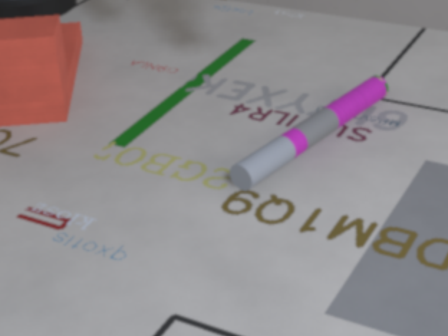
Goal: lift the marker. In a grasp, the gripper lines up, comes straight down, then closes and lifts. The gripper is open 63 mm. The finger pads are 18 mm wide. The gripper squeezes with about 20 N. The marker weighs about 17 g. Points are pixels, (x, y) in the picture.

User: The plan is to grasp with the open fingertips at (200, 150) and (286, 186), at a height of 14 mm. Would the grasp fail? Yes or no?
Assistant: Yes
